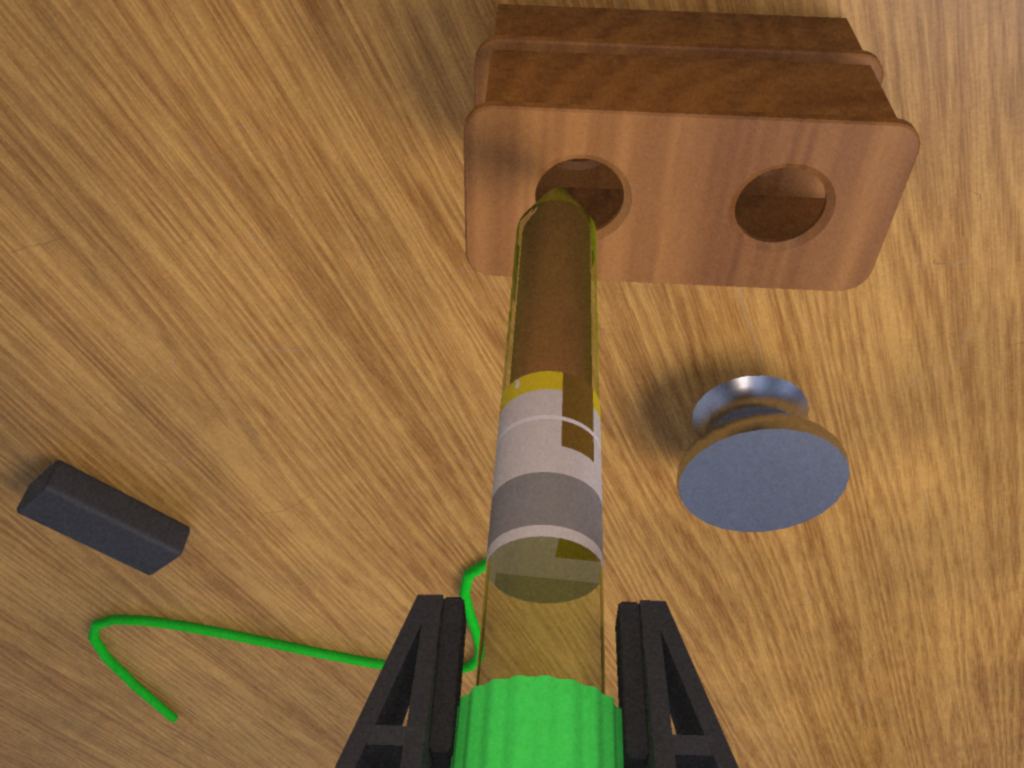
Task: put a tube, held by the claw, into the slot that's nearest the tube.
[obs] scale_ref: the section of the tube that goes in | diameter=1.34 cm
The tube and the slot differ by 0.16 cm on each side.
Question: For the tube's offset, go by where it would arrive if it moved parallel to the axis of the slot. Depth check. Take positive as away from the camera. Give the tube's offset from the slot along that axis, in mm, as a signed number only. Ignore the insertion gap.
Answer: -5.6

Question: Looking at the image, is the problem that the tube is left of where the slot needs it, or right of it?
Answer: It's left of it.

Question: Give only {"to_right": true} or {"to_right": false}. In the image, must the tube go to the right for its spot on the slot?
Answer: {"to_right": true}

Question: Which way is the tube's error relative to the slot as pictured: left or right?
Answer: Left
